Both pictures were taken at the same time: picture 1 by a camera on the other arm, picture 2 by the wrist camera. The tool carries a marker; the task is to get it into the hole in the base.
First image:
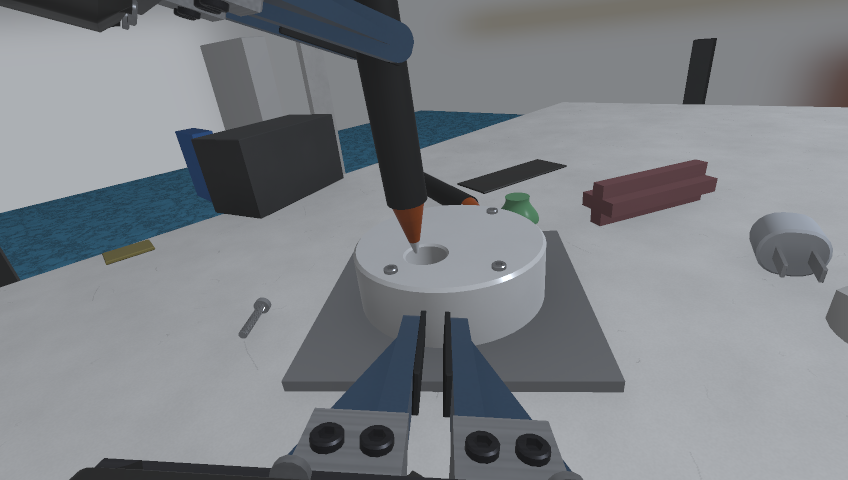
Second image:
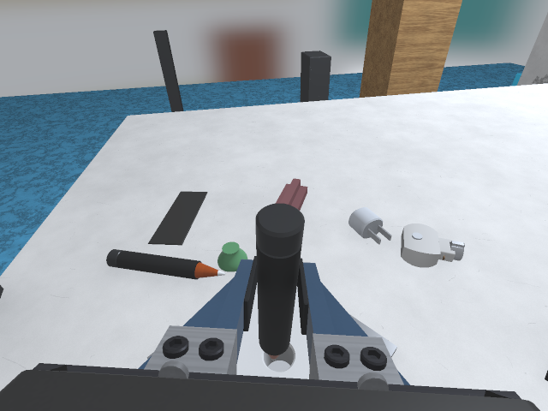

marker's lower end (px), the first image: [416, 252]
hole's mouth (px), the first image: [425, 253]
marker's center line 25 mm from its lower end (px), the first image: [407, 200]
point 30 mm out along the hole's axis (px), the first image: [418, 187]
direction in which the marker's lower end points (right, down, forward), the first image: [0.13, 0.85, 0.51]
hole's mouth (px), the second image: [278, 355]
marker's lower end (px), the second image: [273, 359]
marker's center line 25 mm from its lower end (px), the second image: [274, 339]
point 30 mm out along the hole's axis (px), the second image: [277, 325]
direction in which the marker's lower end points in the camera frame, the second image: [-0.02, 0.76, 0.65]
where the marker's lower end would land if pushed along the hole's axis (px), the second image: [273, 359]
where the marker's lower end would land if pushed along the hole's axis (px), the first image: [416, 253]
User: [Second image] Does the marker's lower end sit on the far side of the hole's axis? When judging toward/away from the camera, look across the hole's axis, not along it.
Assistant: no
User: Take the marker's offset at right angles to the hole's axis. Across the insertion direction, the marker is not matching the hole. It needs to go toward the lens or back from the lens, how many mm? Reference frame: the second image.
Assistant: Back from the lens, 3 mm.
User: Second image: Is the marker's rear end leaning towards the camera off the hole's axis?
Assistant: yes
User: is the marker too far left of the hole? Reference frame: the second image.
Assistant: yes
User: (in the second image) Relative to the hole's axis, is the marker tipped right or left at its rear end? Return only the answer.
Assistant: right
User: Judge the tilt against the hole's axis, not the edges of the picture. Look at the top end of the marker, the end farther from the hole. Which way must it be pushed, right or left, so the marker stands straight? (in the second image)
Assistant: Left
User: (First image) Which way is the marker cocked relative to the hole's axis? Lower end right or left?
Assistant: right
